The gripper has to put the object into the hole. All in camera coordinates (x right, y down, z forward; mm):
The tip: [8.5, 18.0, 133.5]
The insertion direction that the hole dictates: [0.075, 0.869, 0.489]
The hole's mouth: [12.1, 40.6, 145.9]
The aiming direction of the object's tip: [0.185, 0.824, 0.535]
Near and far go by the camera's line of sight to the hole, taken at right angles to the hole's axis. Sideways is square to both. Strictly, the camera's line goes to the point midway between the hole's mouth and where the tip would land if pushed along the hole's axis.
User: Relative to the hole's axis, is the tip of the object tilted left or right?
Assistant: right
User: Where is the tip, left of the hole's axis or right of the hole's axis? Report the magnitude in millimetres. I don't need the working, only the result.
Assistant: 1.7 mm left
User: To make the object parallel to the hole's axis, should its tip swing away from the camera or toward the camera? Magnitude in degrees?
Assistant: 4° toward
